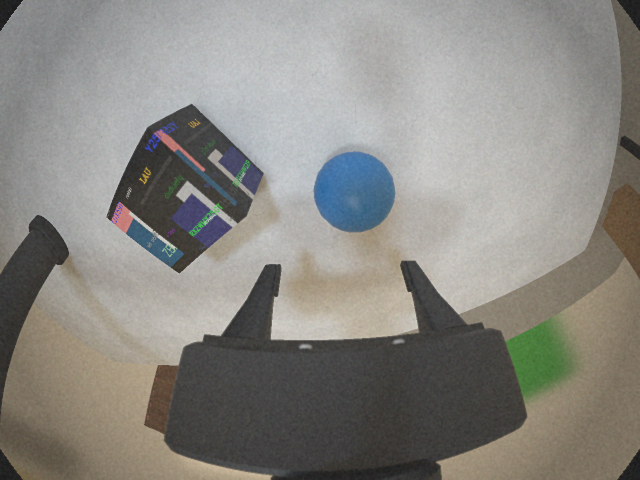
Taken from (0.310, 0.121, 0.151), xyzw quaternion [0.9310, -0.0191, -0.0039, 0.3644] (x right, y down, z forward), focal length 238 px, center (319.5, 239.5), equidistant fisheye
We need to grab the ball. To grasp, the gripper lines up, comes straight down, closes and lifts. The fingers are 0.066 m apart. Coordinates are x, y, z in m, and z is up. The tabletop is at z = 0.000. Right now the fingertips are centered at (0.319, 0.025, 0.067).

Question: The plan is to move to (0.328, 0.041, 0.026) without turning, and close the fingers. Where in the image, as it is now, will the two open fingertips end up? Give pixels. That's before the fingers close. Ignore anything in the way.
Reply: (300, 198) and (402, 197)

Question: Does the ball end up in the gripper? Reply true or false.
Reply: true
